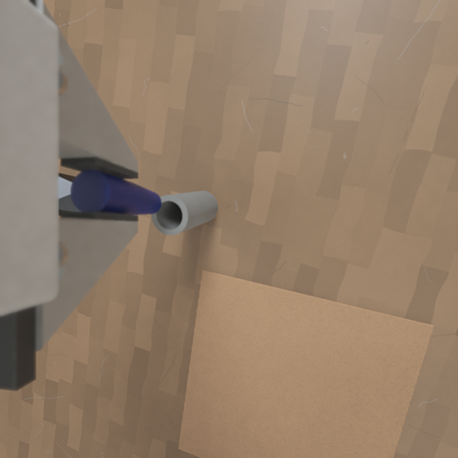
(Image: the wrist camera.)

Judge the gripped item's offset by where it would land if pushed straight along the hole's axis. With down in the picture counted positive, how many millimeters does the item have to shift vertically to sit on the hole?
7.4 mm
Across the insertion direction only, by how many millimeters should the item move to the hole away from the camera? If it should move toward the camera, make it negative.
-3.3 mm
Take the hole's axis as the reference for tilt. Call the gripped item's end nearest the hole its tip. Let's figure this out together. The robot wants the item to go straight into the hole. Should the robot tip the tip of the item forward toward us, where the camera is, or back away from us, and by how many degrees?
Forward toward us, 6.9 degrees.
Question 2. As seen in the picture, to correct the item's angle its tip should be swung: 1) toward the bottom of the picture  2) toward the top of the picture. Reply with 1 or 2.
2
